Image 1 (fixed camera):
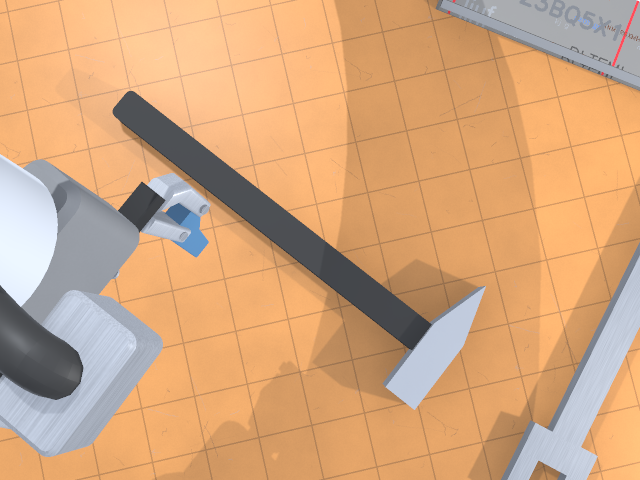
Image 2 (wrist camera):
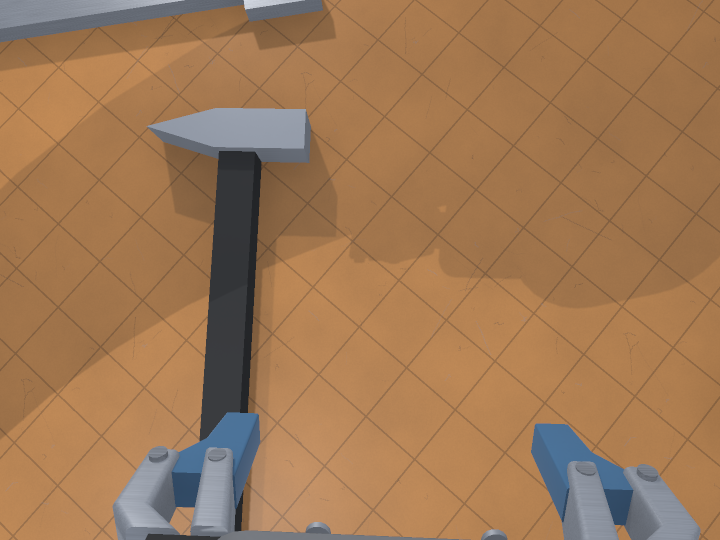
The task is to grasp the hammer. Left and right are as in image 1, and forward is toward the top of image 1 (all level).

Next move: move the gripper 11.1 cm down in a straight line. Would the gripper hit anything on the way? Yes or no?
No
